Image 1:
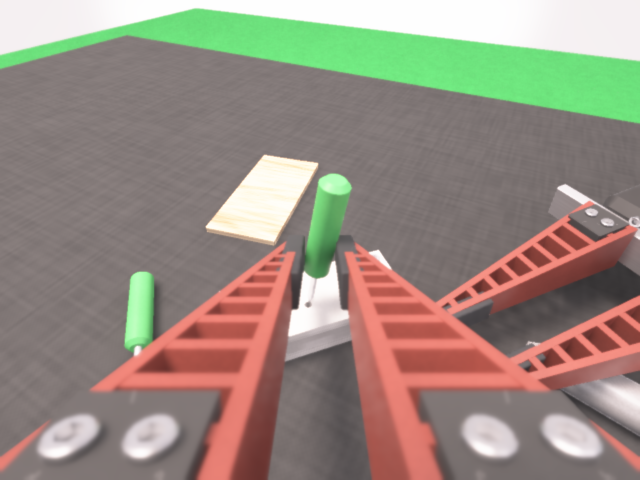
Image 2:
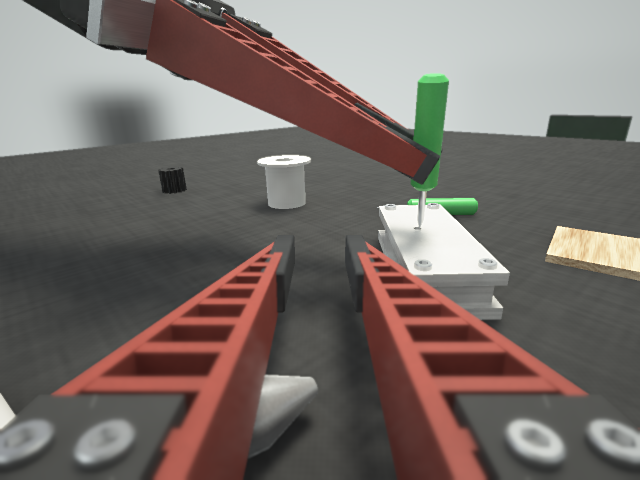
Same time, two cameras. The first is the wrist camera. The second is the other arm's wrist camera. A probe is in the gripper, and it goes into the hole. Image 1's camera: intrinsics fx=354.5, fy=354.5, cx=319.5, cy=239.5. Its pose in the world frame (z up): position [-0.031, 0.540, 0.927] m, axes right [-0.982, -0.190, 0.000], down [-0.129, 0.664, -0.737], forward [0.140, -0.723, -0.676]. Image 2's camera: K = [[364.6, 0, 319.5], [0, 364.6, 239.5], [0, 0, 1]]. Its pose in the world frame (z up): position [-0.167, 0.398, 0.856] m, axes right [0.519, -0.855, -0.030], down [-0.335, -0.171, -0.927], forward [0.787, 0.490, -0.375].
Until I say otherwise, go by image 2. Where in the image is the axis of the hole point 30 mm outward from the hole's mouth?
(422, 164)

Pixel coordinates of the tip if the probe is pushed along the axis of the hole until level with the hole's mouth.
(419, 228)

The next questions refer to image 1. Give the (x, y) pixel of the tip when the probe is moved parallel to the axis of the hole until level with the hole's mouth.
(309, 302)

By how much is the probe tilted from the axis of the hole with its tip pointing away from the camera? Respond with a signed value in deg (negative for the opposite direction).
-1

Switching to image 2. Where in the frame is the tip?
(419, 228)

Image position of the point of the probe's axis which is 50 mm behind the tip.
(429, 118)

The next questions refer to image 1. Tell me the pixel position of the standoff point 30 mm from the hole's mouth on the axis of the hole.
(306, 258)

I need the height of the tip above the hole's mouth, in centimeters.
0.02 cm

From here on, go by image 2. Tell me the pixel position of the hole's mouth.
(417, 228)

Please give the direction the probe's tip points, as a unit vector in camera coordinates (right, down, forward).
[0.06, 0.85, 0.52]

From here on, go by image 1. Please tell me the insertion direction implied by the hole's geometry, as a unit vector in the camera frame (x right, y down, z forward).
[0.00, 0.74, 0.68]

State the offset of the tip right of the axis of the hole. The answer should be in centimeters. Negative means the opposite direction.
0.04

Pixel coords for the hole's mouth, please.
(308, 304)

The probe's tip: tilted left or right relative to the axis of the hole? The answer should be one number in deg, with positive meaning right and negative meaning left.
-9

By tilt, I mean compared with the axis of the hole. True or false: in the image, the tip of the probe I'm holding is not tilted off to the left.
False

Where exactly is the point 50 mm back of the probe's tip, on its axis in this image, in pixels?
(328, 216)

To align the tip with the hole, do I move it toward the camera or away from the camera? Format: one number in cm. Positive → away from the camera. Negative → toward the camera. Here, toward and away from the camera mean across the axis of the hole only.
-0.10

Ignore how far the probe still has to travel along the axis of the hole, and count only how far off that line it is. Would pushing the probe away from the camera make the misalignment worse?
Yes

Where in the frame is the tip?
(309, 302)
